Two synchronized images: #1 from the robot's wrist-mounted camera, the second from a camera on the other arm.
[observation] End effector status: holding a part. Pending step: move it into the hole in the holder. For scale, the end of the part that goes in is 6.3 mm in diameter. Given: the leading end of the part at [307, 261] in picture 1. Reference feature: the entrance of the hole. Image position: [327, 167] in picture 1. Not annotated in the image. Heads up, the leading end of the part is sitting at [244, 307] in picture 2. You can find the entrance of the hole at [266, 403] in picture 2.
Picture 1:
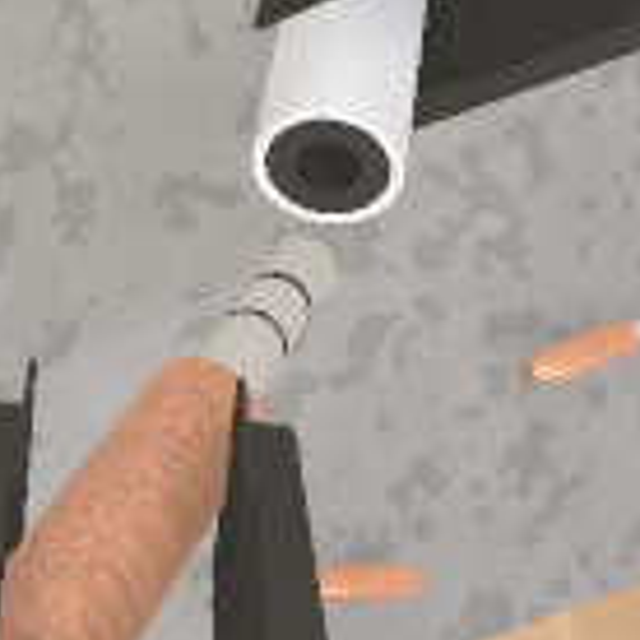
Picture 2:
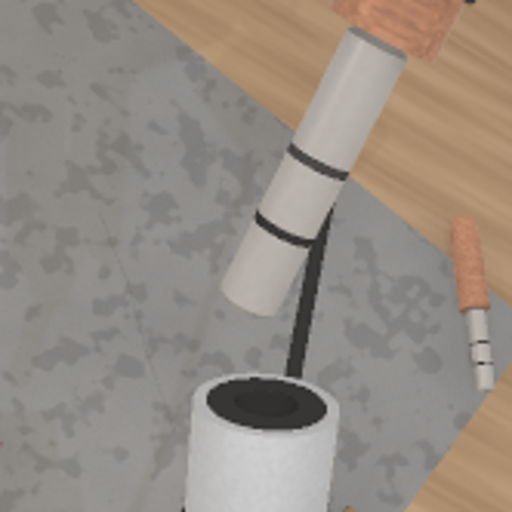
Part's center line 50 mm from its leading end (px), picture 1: [107, 549]
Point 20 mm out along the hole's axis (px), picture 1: [302, 310]
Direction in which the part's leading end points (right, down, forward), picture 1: [0.37, -0.42, 0.83]
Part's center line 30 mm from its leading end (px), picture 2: [382, 34]
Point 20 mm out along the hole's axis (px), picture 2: [285, 218]
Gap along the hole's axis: 9.4 mm
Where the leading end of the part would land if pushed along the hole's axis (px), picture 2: [237, 389]
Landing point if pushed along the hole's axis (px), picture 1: [319, 197]
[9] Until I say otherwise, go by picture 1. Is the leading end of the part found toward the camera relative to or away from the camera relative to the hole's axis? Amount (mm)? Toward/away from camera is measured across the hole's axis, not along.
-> Away, 4.3 mm
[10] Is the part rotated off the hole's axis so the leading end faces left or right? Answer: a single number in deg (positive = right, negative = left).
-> 13
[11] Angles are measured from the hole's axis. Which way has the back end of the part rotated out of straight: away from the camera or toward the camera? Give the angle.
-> Toward the camera, 16°
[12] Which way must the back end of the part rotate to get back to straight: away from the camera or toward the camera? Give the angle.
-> Away from the camera, 16°
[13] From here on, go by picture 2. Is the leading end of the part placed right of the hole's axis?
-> No
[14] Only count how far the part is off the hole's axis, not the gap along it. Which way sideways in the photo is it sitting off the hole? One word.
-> left
